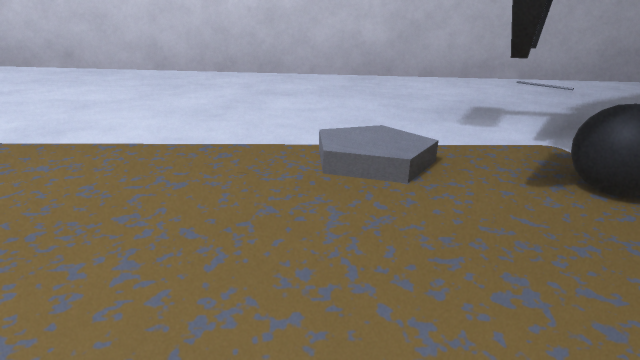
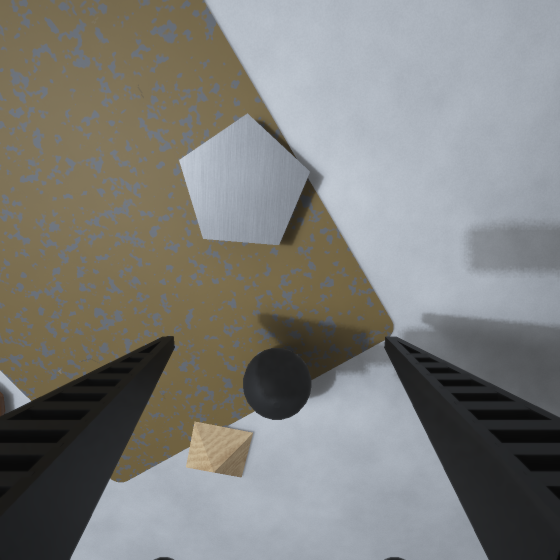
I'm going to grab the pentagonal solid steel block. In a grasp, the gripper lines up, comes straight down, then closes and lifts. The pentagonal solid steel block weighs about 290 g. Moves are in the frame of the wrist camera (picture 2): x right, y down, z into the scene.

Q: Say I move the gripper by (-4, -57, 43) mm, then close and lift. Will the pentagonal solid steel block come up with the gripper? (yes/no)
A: yes

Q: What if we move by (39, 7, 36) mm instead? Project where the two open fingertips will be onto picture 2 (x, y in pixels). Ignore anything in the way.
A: (265, 342) and (433, 342)

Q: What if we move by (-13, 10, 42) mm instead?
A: (176, 345) and (338, 345)
